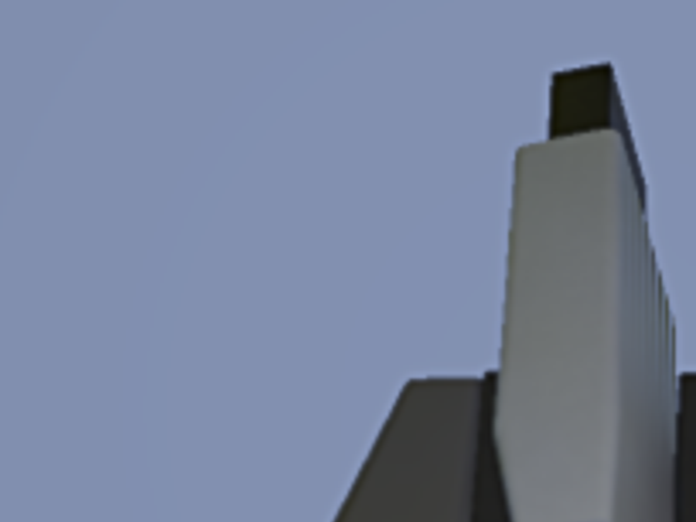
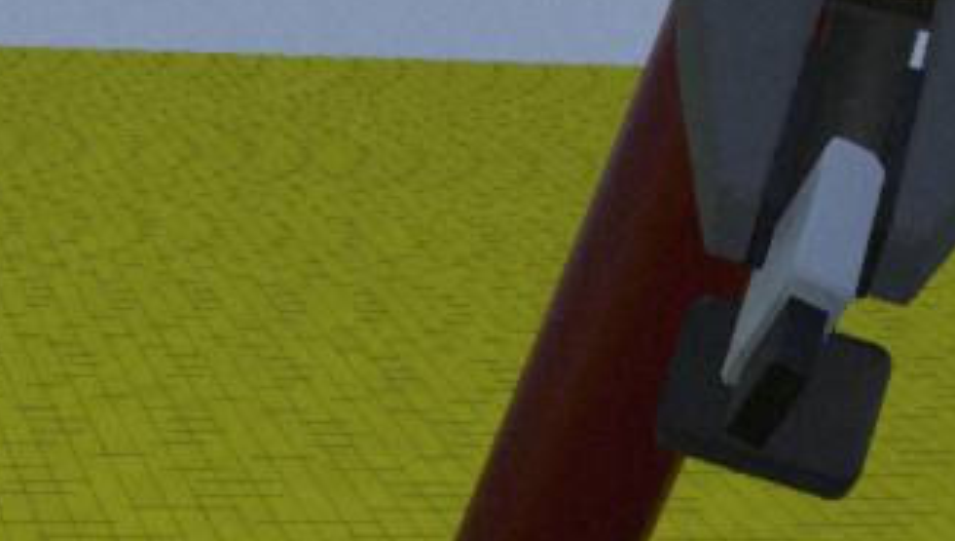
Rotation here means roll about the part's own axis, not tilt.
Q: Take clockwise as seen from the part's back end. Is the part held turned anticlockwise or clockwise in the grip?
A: Anticlockwise
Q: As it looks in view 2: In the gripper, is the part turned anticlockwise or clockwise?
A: Clockwise
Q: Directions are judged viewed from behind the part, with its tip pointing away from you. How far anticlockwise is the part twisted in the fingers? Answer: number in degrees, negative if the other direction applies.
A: 13
